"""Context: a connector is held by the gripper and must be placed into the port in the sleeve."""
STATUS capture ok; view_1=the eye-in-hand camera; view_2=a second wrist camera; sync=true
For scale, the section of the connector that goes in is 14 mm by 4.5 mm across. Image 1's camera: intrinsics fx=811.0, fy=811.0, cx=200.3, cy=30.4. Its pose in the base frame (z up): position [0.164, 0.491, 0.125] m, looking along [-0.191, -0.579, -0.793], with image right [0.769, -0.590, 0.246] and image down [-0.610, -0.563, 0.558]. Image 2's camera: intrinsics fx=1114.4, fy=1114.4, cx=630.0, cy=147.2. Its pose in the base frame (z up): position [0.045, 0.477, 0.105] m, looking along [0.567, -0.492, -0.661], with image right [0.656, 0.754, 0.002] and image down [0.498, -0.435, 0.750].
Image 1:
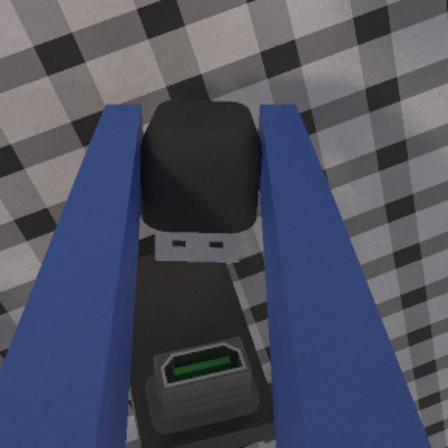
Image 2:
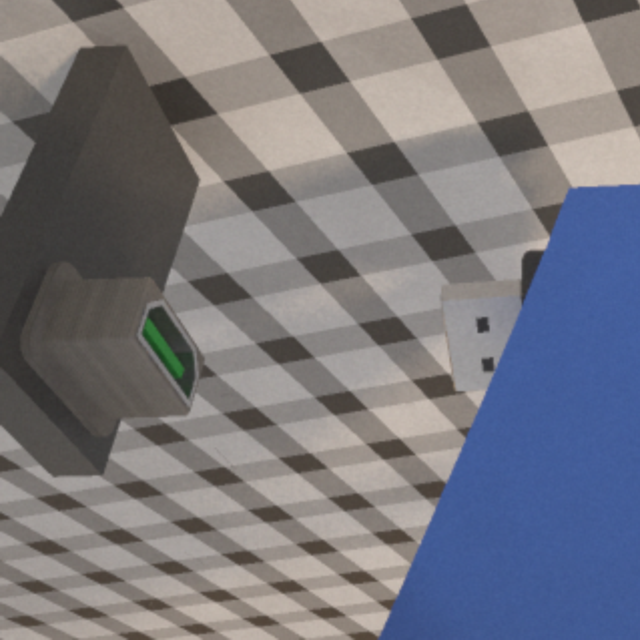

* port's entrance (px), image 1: (202,363)
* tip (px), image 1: (196,252)
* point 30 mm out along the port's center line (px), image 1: (202,261)
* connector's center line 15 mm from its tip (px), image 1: (199,184)
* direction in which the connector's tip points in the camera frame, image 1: [-0.04, 0.87, 0.50]
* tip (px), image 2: (448,333)
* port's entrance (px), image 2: (171,348)
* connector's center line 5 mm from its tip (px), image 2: (492,330)
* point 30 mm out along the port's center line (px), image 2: (429,340)
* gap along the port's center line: 3.2 cm
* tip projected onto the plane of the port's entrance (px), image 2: (168,343)
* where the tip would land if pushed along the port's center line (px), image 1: (196,363)
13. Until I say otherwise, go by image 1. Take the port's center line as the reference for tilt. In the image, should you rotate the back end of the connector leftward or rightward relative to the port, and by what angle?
Leftward, 1.9°
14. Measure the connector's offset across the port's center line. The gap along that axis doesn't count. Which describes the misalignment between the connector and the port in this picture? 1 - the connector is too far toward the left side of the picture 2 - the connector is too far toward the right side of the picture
1
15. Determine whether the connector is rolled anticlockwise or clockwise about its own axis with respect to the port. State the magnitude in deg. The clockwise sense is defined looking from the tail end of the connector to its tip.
14.2° clockwise
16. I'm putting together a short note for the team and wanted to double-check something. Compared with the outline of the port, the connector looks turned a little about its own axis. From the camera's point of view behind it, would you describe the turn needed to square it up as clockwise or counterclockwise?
Counterclockwise
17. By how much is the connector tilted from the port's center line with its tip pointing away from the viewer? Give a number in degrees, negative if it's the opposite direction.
-5.1
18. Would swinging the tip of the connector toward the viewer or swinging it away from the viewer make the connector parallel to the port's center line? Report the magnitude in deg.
5.1° away
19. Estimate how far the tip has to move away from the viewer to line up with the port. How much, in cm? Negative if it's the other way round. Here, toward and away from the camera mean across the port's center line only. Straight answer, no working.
0.0
